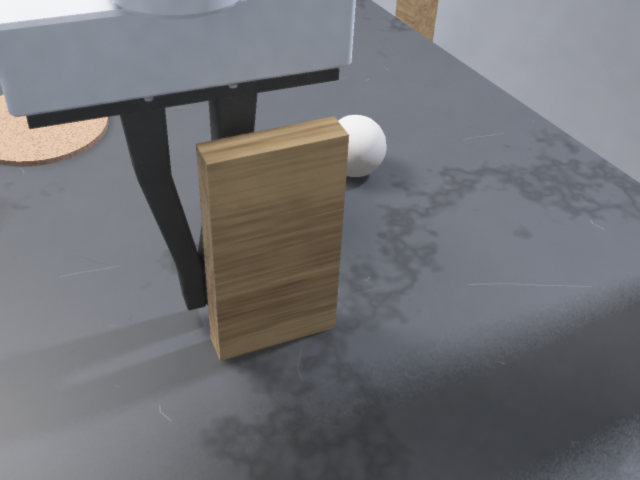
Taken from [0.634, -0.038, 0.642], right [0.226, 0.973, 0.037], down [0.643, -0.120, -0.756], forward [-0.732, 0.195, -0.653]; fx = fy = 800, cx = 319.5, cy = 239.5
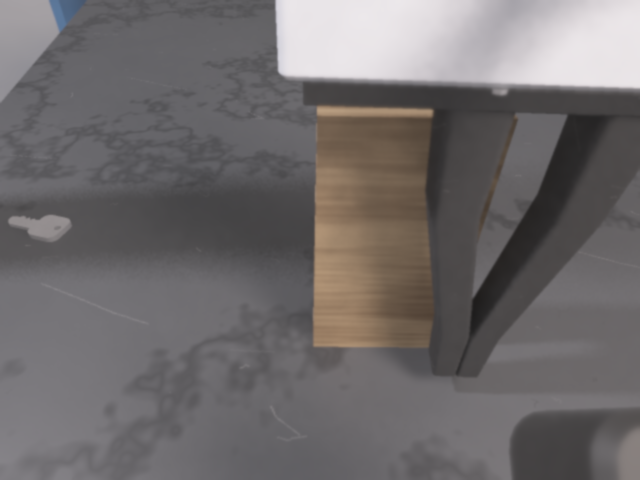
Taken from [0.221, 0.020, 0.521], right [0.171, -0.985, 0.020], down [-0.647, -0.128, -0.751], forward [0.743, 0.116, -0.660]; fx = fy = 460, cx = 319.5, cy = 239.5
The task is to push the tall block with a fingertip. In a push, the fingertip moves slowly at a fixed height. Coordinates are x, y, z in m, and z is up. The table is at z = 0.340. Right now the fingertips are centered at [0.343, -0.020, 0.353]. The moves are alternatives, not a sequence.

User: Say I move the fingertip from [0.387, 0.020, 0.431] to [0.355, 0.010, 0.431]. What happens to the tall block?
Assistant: It starts to tip over.

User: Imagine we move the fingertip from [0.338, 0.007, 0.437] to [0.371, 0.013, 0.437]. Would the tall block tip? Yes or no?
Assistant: Yes

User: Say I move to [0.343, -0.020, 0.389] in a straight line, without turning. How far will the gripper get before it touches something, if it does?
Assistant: All the way
